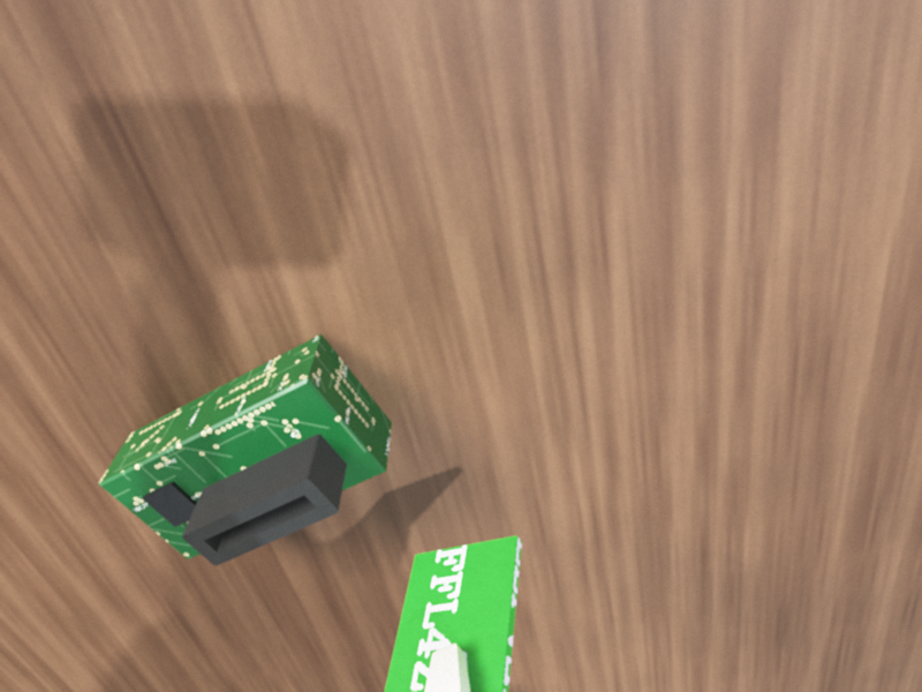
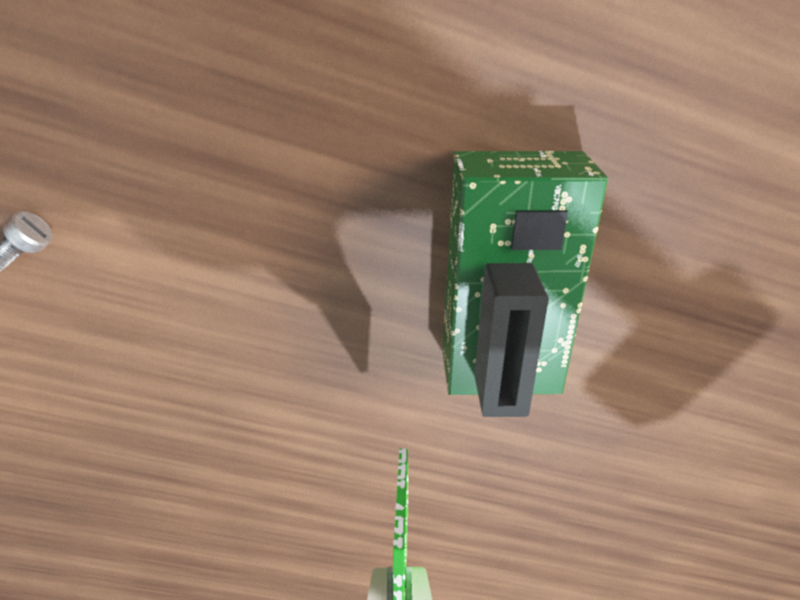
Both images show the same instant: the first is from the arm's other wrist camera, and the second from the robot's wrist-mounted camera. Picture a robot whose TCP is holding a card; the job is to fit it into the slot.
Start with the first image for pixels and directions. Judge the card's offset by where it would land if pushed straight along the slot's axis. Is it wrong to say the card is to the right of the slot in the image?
No

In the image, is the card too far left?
No

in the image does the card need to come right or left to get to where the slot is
left

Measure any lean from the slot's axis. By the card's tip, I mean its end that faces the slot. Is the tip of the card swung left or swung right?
It's swung right.

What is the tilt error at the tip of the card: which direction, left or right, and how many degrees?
Right, 8°

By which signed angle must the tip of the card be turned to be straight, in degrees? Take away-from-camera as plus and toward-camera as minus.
+11°

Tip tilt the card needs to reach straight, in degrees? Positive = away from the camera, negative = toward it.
+11°

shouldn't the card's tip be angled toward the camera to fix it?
no
